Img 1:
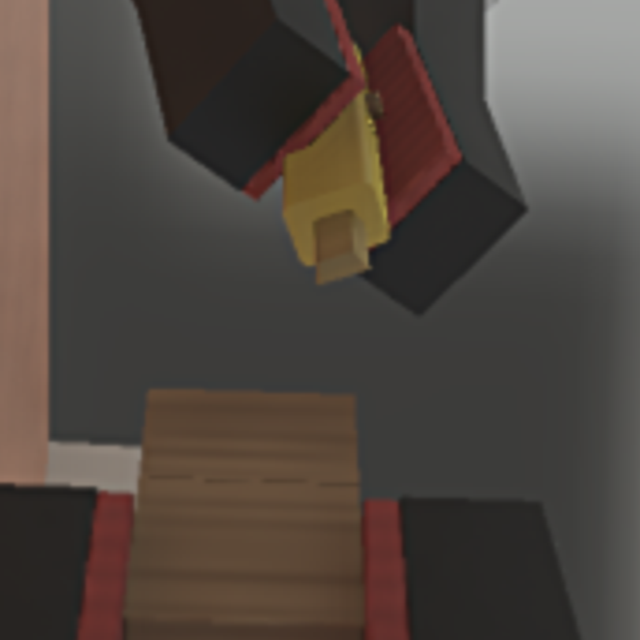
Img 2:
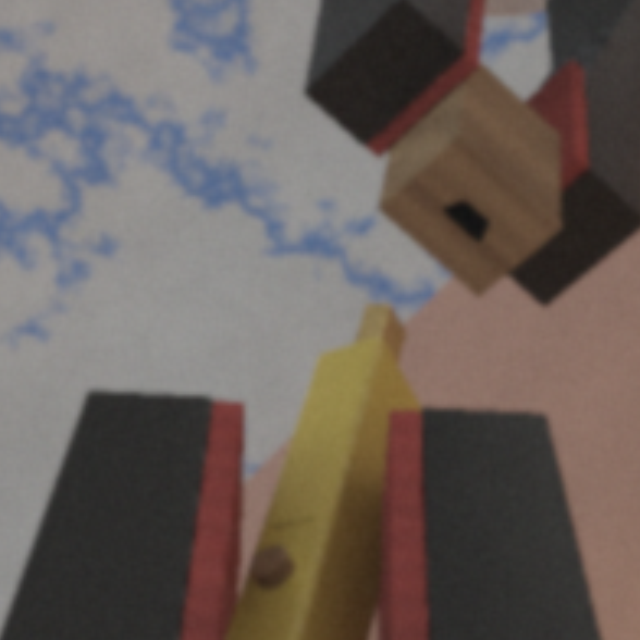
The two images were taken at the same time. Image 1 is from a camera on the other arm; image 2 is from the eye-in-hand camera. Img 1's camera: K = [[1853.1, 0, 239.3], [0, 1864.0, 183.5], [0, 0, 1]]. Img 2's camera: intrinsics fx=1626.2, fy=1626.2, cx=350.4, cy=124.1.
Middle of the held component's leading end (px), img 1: [339, 267]
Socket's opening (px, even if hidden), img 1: [249, 458]
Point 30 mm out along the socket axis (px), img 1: [255, 247]
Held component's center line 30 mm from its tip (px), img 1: [330, 141]
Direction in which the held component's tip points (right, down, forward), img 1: [-0.02, 0.39, -0.92]
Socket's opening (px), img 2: [468, 219]
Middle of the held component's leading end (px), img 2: [388, 321]
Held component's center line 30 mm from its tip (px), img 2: [321, 560]
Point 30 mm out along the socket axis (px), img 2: [454, 374]
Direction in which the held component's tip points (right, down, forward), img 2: [0.19, -0.49, 0.85]
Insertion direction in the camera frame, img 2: [0.11, -0.42, 0.90]
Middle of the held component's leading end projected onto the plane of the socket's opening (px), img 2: [411, 179]
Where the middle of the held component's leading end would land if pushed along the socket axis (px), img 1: [348, 471]
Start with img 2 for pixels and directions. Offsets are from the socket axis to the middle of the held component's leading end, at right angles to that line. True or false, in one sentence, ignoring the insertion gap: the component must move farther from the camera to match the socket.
True, it must move farther from the camera.
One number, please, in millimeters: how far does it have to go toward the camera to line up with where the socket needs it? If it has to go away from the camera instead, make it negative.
-3.9 mm
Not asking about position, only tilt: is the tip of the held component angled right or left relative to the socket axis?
Right
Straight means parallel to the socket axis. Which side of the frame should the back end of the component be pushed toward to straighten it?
Right
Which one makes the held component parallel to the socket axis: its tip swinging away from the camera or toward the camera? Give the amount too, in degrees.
Away, 6 degrees
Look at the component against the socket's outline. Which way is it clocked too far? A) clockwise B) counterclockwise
A
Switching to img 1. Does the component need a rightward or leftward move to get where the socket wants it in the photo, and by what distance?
Leftward, 7.5 mm
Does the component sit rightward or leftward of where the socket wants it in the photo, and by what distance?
Rightward, 7.5 mm
